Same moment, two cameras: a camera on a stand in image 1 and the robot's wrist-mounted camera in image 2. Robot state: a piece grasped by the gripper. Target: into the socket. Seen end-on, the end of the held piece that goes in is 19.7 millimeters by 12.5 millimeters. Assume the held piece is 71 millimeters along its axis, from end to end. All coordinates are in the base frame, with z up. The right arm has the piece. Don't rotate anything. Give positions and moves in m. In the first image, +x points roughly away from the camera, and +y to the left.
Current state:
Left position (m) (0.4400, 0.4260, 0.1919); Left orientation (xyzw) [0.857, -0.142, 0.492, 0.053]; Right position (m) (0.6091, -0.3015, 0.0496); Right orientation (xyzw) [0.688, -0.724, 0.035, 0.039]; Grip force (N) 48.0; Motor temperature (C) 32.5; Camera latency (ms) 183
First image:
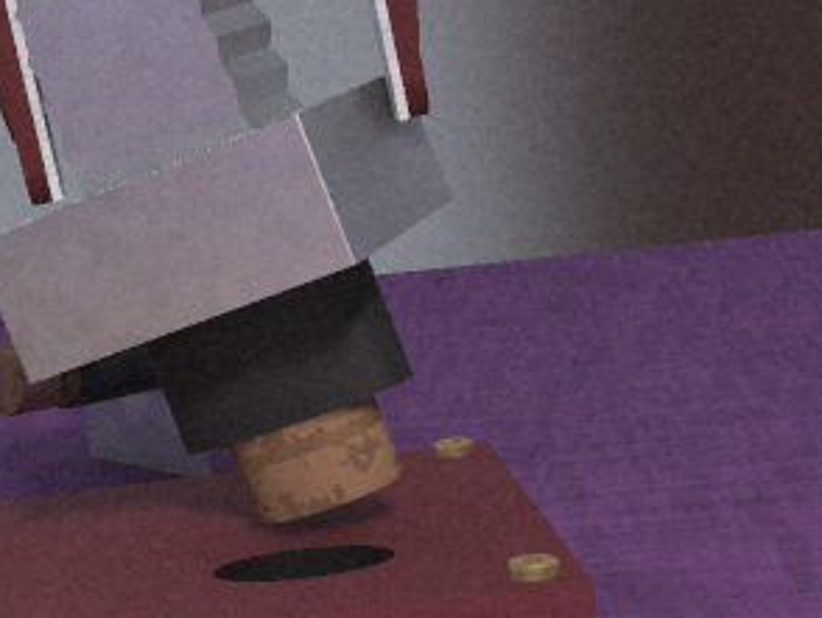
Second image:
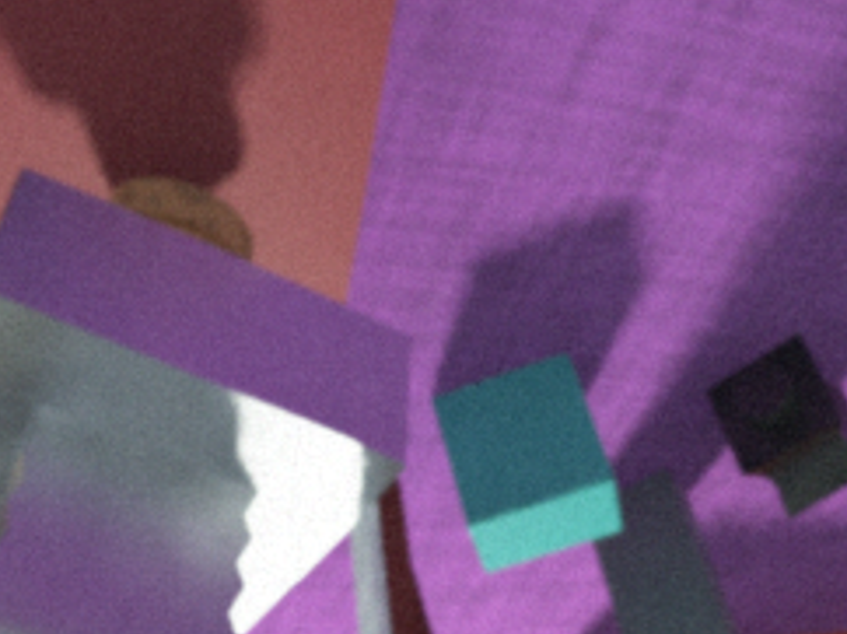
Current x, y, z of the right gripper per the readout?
(0.6091, -0.3015, 0.0496)

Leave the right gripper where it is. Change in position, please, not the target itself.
(0.0000, 0.0000, 0.0000)
